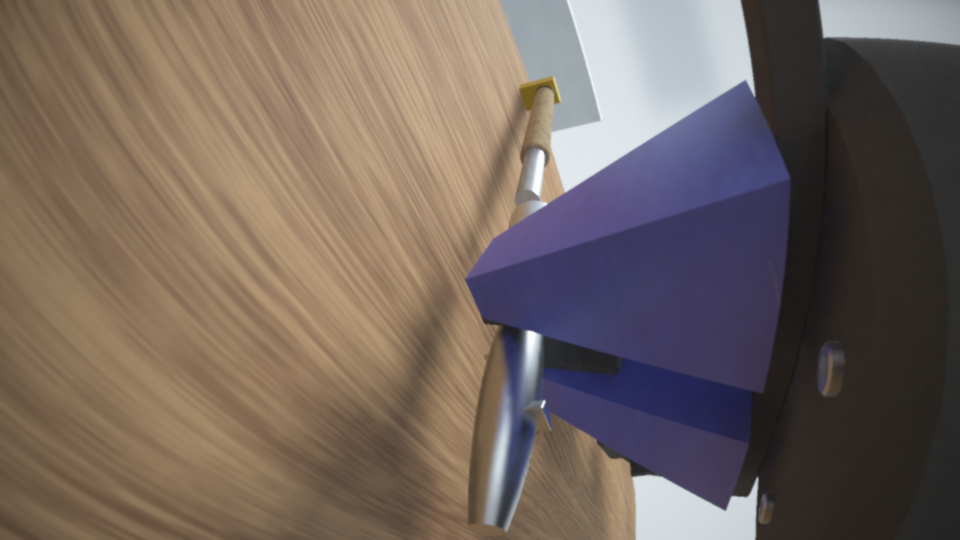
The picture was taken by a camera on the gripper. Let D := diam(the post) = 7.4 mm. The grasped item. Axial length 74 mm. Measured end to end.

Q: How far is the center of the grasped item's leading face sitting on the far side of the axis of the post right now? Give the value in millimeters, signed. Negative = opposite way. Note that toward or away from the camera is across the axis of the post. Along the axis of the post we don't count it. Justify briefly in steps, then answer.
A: Leading end at (534, 222), post at (527, 201)
Gap along the axis ≈ 18.9 mm
Pushed straight on, it lands at (539, 188)
Its miss has a component of 14.0 px to the near side
Scale that way ≈ 3.08 px/mm
Offset = 14.0 / 3.08 = 4.5 mm
So: -4.5
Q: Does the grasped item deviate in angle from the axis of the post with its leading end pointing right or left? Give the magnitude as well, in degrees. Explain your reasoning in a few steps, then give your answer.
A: Leading end at (534, 222)
50 mm back along its center line: (511, 385)
If it were straight, that would be at (511, 385)
The difference has a component of 0.7 px right
At about 6.4 px/mm, that's 0.7 / 6.4 = 0.1 mm
Its rear end leans asin(0.1 / 50) = 0° that way
So: 0 degrees
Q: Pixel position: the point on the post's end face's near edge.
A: (528, 189)
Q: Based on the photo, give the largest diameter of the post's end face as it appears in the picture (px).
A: 25
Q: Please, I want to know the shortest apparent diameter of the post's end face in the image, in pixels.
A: 22
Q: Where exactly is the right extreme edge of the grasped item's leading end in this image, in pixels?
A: (559, 225)
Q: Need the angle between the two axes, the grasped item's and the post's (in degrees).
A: 0
